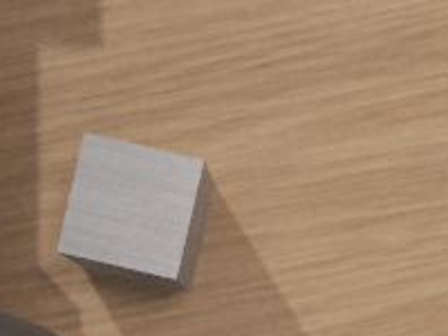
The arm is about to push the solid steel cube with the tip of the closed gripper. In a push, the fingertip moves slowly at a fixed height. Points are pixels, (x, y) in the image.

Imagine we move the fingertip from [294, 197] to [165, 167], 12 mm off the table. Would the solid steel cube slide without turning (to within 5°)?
No
